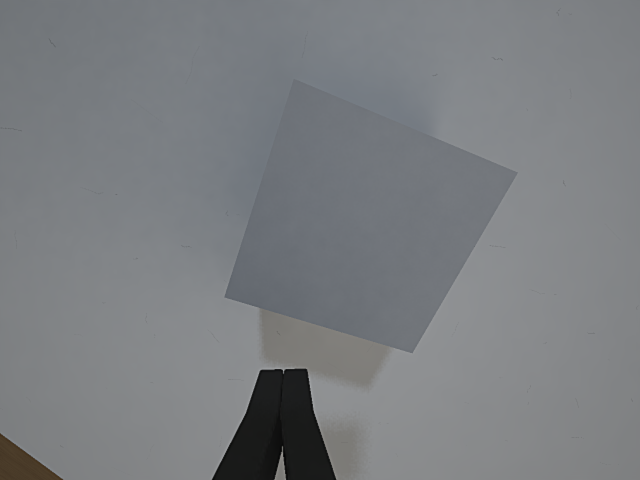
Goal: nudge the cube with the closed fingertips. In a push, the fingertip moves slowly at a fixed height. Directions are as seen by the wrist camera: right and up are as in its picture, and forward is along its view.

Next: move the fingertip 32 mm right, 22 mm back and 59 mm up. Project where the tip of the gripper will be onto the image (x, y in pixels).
(378, 232)

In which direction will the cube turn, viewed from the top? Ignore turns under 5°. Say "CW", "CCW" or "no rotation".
CCW

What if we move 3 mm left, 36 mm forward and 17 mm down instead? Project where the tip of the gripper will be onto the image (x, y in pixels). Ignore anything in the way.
(285, 392)

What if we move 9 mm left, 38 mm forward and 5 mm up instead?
(274, 345)

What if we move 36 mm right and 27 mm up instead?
(378, 318)
